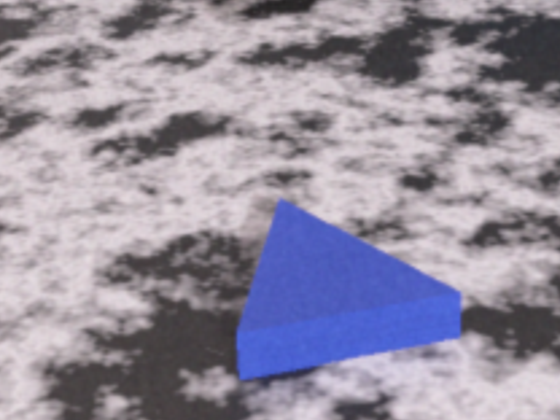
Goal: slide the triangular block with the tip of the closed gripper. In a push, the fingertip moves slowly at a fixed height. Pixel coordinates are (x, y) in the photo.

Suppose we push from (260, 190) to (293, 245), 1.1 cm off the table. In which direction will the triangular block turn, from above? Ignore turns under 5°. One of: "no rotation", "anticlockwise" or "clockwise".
no rotation
